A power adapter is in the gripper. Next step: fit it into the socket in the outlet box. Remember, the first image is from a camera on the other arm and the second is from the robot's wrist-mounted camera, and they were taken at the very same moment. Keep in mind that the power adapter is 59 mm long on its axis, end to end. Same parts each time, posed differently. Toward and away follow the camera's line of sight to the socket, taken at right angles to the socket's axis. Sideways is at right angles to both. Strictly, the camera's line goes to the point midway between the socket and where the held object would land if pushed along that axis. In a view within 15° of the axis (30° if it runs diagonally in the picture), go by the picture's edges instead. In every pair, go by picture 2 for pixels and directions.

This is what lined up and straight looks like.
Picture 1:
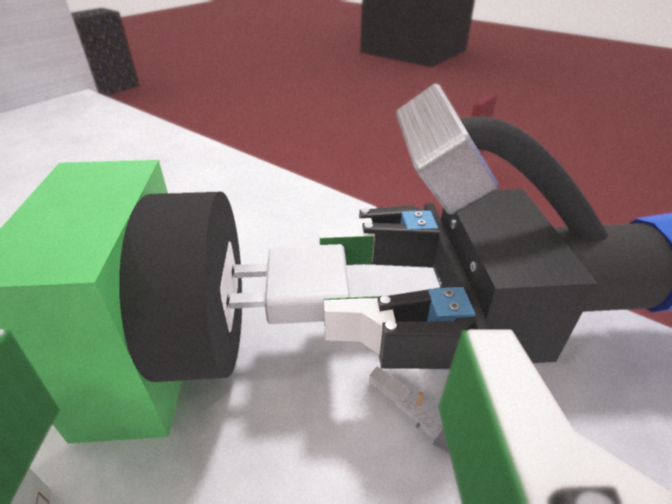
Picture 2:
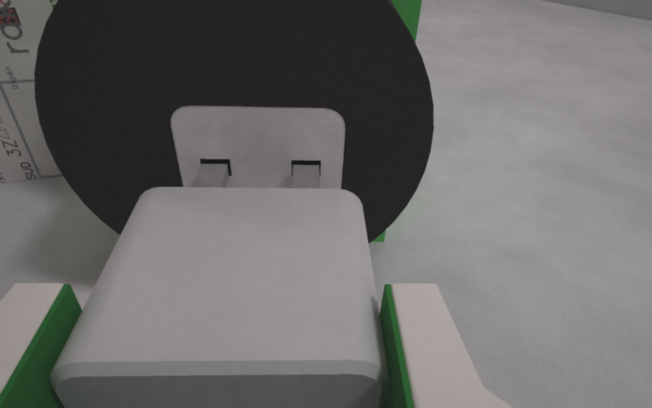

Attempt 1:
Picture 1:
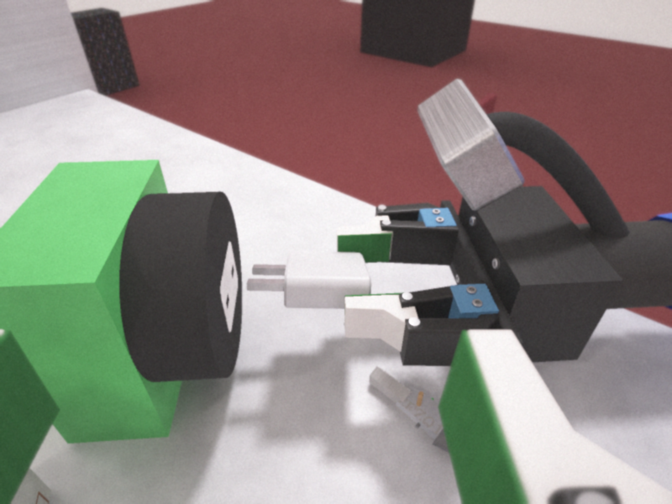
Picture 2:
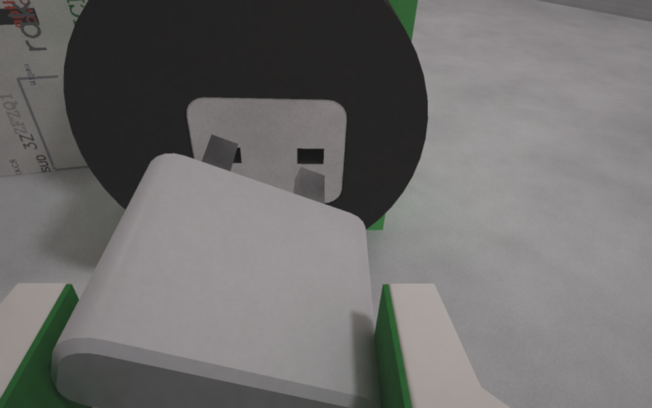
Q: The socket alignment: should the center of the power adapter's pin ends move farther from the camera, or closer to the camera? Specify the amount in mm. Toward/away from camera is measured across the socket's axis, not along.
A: 5 mm farther
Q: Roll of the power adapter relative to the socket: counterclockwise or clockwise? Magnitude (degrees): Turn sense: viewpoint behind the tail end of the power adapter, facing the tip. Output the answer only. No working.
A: 22° clockwise
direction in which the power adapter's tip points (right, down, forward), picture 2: [0.01, -0.66, 0.75]

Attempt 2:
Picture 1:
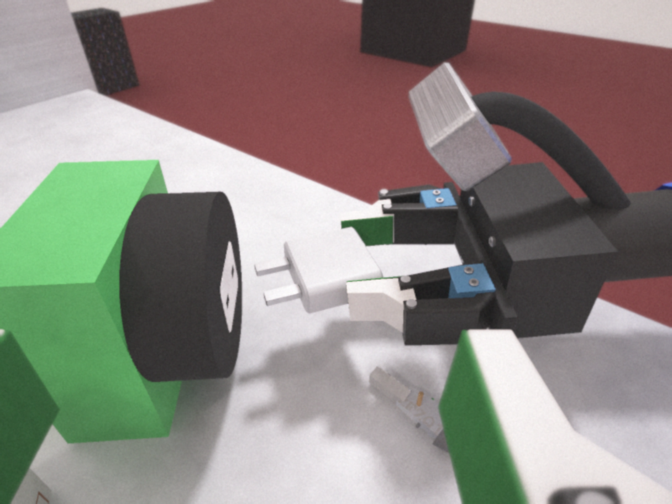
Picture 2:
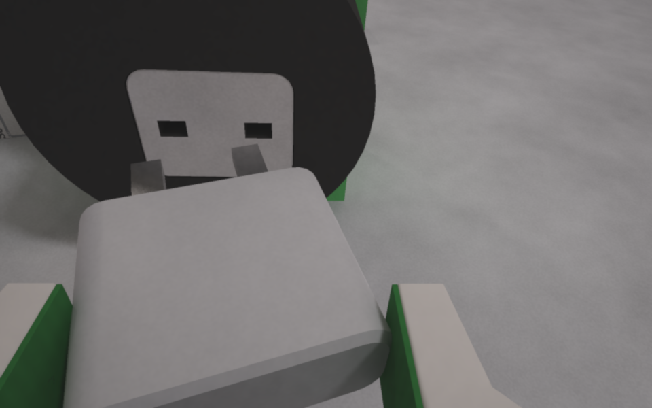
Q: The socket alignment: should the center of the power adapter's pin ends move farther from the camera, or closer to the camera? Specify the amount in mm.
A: 1 mm farther
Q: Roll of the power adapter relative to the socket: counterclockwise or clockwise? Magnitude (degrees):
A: 1° counterclockwise
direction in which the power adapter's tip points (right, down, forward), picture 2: [-0.32, -0.66, 0.68]
